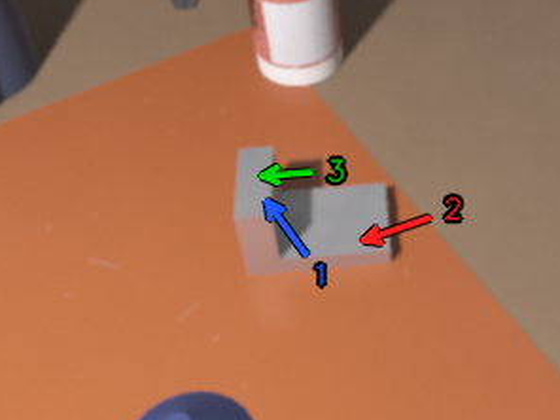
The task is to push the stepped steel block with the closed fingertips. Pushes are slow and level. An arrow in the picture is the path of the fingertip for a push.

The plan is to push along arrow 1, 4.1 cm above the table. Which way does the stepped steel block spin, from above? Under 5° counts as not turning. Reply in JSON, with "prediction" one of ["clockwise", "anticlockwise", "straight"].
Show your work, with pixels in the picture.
The push goes from (305, 254) to (267, 202).
In the picture, it goes mostly up.
The center of mass is at (293, 217). Projected to the push's height, it's at (288, 190).
The push's line passes left of the center of mass.
Pushing up, left of the center of mass, turns it clockwise.
Answer: {"prediction": "clockwise"}
